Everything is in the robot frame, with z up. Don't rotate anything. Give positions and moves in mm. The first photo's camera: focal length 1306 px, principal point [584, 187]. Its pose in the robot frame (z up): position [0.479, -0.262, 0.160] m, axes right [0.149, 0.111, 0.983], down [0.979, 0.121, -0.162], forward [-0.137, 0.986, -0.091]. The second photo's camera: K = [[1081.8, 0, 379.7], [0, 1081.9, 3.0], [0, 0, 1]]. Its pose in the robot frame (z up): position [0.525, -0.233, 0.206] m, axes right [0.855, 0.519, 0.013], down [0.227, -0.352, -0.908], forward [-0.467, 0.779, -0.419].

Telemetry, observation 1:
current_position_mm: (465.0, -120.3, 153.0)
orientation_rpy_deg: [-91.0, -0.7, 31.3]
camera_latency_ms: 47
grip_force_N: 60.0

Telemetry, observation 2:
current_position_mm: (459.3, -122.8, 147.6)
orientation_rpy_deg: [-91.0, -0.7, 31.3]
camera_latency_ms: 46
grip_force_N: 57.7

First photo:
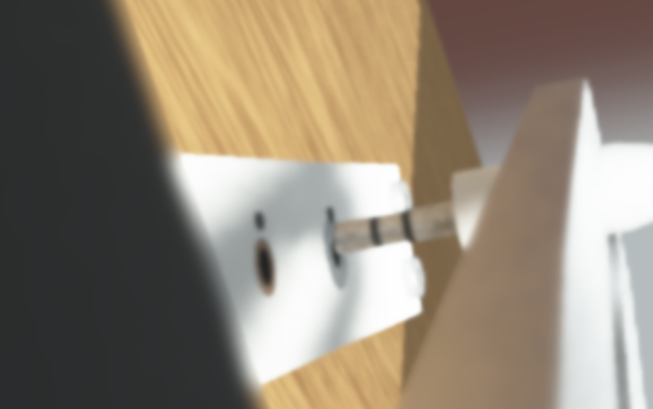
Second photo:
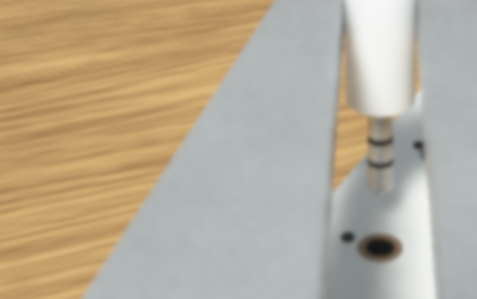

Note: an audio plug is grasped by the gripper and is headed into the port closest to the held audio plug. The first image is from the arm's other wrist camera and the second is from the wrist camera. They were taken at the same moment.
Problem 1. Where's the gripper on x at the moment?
459.3 mm

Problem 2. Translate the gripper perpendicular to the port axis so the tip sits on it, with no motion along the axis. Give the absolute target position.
(461.5, -126.2, 147.6)

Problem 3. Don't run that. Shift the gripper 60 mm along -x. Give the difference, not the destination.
(-60.0, 0.0, 0.0)

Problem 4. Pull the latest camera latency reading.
46 ms

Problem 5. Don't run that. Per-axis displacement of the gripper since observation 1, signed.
(-5.7, -2.5, -5.4)
